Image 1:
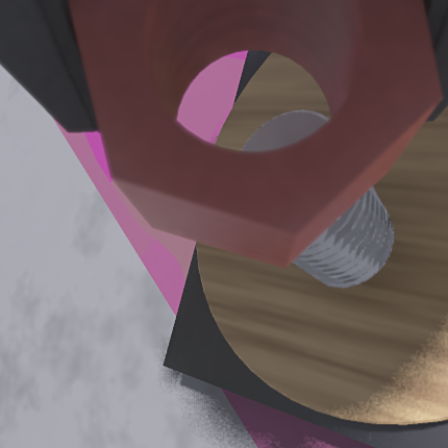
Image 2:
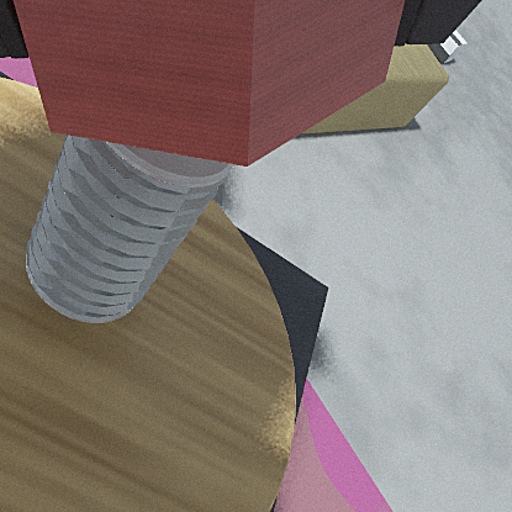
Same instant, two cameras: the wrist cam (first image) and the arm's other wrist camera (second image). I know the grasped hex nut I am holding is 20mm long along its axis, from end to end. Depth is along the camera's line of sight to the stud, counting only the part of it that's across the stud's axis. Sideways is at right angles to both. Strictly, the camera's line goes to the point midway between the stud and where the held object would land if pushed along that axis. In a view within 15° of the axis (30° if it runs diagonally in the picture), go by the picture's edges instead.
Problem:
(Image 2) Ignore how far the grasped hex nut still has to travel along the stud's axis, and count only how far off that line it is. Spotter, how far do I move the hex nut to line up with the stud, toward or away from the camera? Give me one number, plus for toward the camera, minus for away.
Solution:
-1.8 mm
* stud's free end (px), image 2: (167, 114)
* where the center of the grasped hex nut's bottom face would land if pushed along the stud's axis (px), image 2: (167, 123)
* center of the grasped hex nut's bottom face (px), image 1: (253, 131)
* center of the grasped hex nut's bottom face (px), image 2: (202, 57)
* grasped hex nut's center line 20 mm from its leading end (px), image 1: (253, 41)
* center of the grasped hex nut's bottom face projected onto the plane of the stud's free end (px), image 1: (282, 162)
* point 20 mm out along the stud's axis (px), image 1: (222, 108)
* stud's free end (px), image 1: (282, 173)
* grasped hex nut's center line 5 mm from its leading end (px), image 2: (200, 14)
